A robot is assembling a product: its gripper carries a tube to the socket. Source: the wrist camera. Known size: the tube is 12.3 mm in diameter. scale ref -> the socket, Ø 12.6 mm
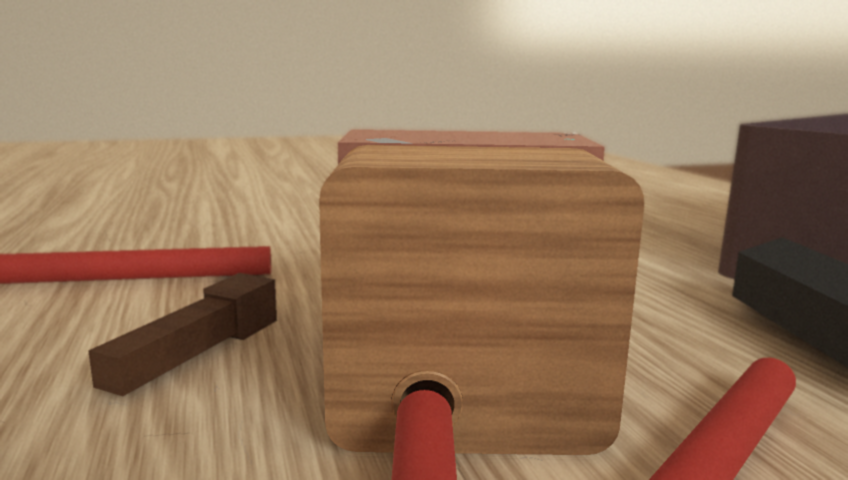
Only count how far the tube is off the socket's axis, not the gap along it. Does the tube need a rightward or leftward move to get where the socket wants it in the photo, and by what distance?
Rightward, 1 mm
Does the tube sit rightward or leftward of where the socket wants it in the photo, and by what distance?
Leftward, 1 mm
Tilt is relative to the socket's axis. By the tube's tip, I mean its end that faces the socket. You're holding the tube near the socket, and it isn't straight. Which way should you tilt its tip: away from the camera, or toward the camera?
toward
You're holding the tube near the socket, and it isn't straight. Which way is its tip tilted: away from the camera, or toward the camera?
away
